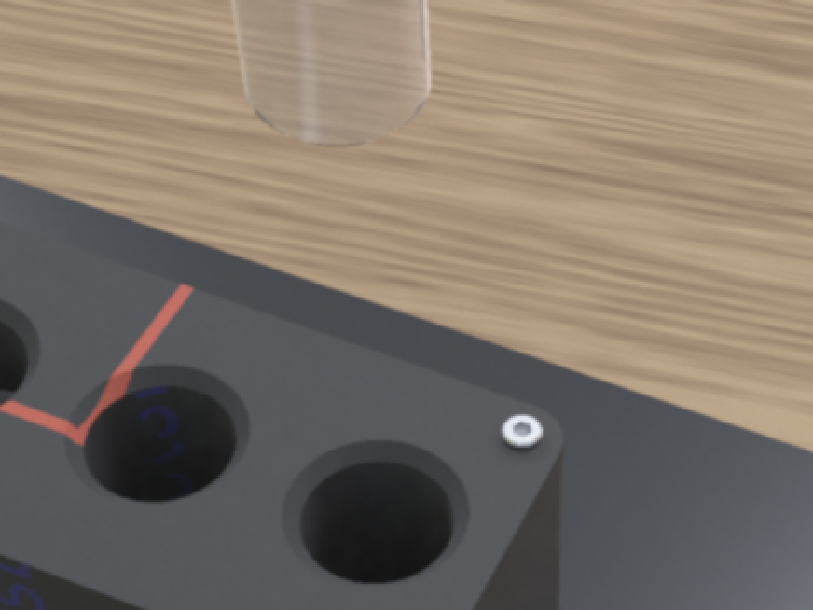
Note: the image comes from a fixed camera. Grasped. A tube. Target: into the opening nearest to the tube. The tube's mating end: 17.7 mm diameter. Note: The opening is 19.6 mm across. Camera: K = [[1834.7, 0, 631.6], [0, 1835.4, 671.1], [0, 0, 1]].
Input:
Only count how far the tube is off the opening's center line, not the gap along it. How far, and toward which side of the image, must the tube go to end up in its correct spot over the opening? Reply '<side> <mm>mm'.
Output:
left 0.9mm
